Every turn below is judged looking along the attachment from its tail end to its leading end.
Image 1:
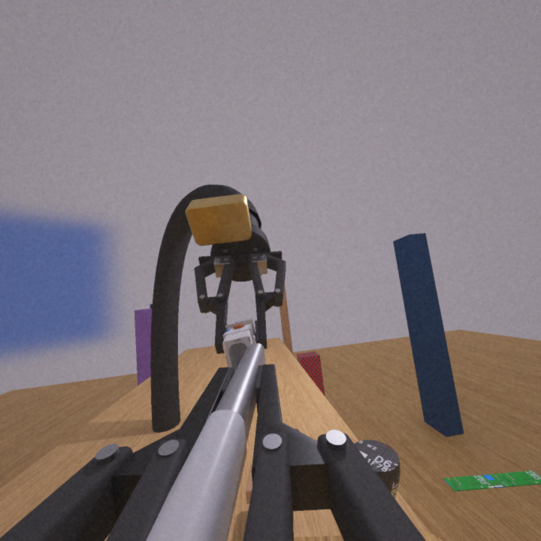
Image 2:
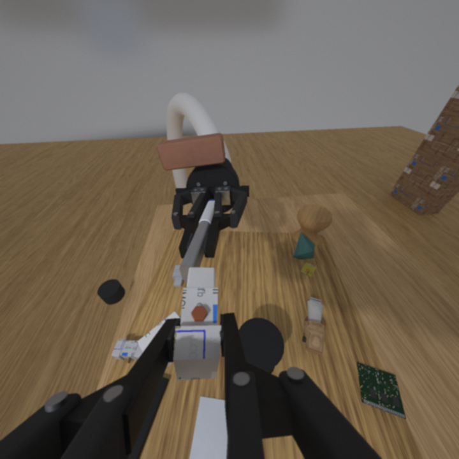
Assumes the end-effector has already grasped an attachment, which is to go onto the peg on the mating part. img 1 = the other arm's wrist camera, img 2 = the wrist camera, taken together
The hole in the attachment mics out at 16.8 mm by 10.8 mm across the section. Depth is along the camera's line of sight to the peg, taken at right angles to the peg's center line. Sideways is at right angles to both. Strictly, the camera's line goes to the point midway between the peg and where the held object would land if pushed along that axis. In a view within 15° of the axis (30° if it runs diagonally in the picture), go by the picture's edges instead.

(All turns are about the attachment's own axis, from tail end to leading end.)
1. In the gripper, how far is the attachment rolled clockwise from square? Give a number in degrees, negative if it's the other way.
8
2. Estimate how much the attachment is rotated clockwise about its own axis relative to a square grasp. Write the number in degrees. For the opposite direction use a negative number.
8
